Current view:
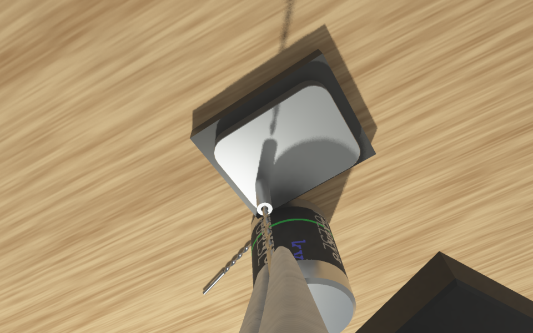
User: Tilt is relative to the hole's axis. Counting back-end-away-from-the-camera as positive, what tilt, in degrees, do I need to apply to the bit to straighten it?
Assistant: 4 degrees
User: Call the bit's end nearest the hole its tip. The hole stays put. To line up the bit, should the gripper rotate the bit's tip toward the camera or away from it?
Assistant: Rotate the tip 4° toward the camera.
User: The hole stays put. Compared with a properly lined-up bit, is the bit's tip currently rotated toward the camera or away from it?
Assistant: The tip is rotated 4° away from the camera.
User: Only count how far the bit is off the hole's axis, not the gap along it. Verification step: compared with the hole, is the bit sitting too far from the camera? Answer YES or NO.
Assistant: NO
